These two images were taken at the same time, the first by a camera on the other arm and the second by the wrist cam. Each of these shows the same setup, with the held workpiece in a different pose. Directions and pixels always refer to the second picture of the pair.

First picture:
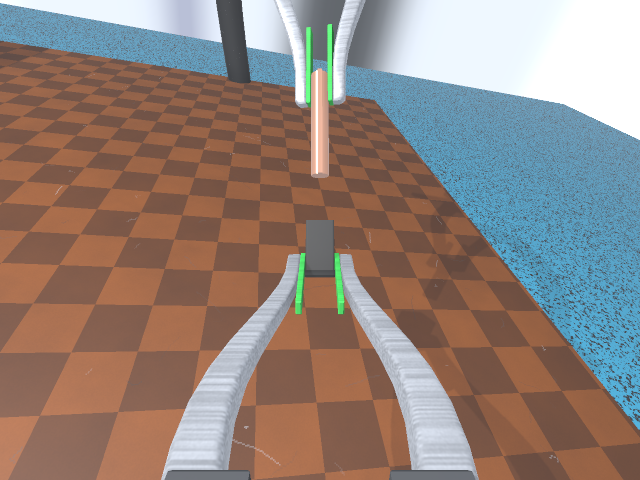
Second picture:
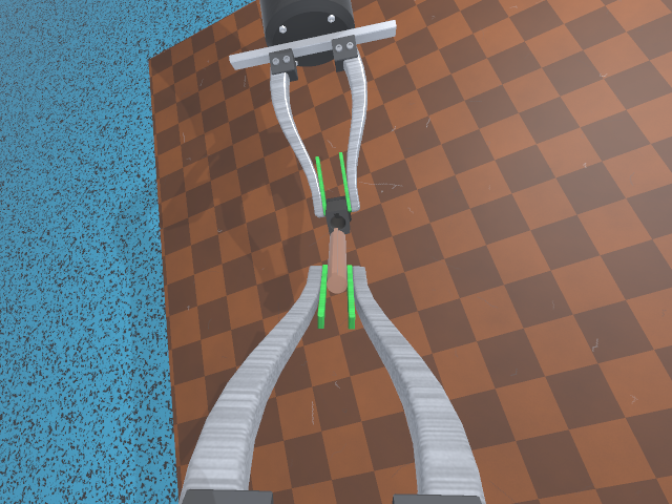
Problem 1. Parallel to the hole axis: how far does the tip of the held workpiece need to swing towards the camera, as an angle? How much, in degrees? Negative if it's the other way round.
0.1
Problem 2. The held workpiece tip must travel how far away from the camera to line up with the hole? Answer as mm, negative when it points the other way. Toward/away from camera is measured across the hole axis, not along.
-0.1
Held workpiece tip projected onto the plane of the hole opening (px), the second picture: [337, 223]
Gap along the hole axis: 24.7 mm

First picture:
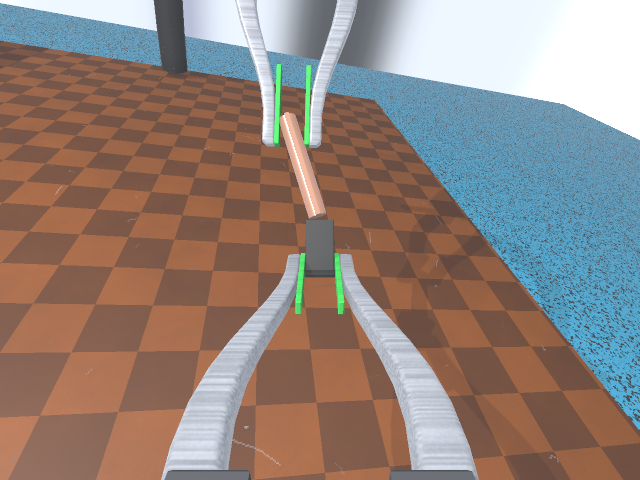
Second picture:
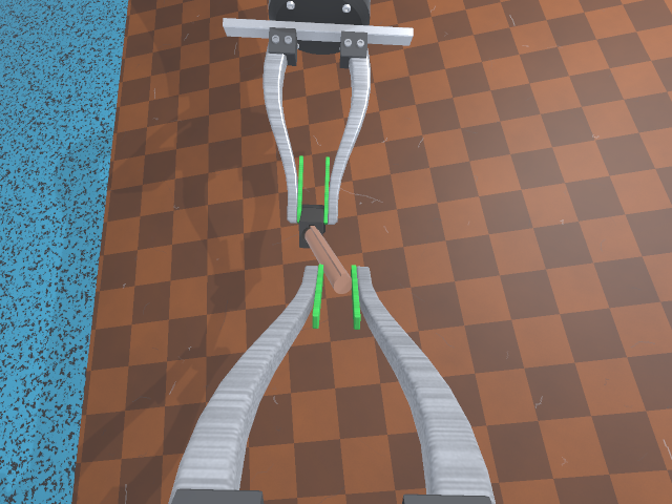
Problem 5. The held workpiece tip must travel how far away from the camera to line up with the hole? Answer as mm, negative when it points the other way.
1.4
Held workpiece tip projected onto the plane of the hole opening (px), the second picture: [312, 233]
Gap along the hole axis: 3.0 mm

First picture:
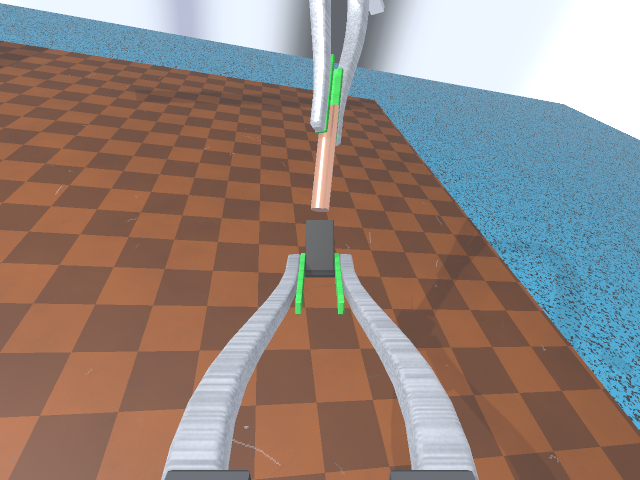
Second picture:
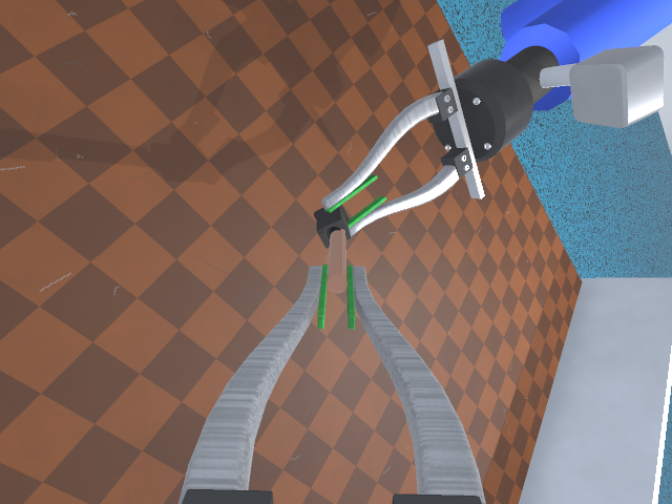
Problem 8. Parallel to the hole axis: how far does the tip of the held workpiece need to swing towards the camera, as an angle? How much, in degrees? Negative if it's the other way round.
4.8
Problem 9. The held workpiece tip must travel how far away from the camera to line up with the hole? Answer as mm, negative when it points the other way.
0.6
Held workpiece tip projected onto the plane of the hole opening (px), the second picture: [337, 233]
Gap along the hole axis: 6.0 mm

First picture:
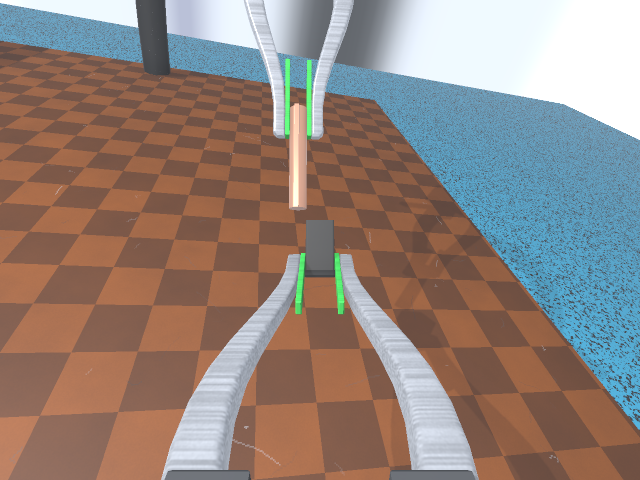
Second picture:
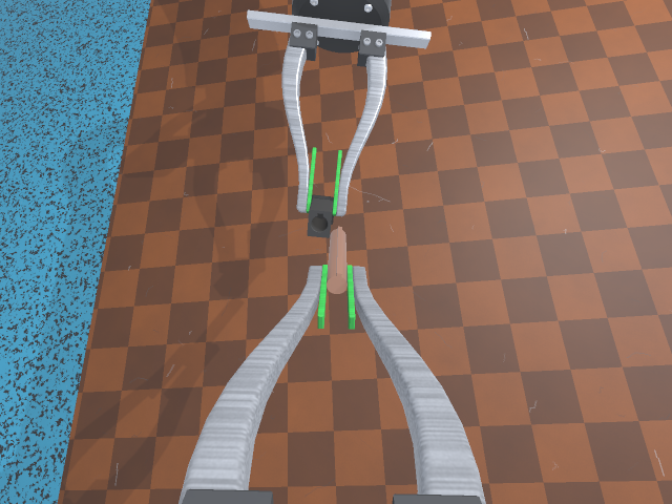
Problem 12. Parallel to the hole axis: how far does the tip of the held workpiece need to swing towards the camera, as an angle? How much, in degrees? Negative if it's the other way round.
-0.8
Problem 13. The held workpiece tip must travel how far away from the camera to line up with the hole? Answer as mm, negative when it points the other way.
-3.4
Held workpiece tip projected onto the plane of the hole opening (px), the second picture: [338, 231]
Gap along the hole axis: 7.8 mm

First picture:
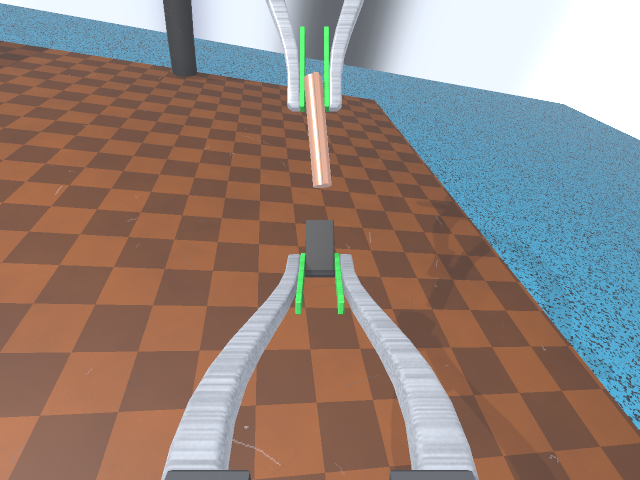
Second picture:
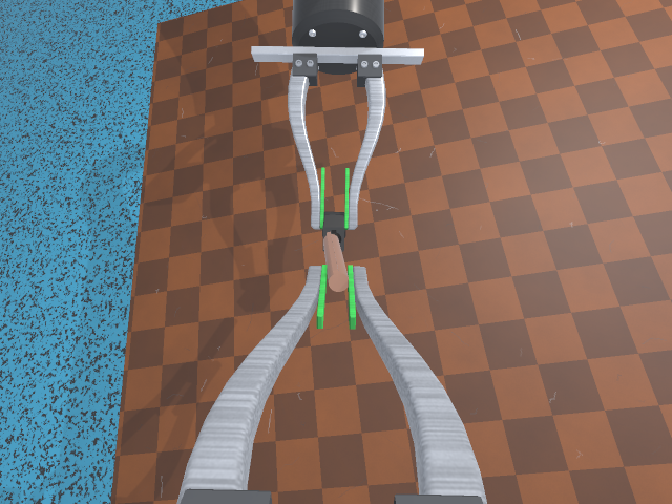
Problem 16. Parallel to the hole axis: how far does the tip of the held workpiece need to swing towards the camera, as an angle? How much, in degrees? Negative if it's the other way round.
4.0
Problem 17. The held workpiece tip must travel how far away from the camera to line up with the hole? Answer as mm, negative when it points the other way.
6.0
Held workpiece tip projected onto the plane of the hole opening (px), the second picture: [331, 230]
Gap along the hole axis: 17.5 mm

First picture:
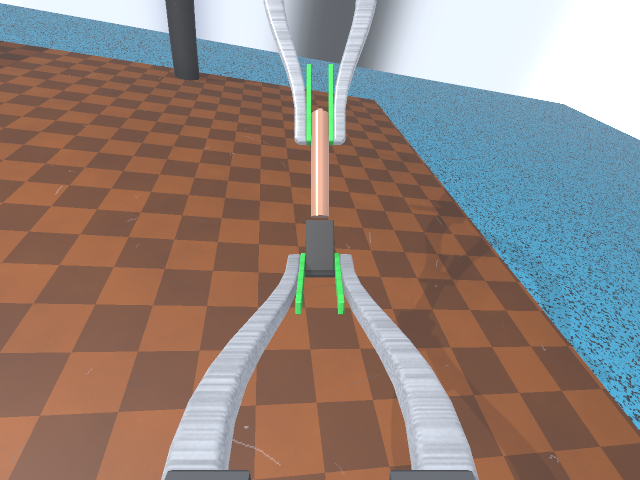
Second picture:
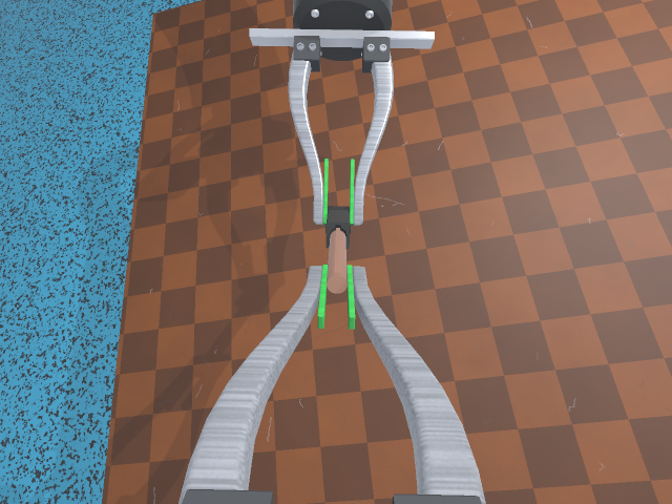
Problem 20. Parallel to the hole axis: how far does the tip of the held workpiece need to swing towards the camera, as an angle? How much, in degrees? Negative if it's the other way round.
0.0
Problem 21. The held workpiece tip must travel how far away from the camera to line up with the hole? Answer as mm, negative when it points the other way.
0.0
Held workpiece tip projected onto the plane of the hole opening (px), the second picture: [337, 235]
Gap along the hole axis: 2.9 mm
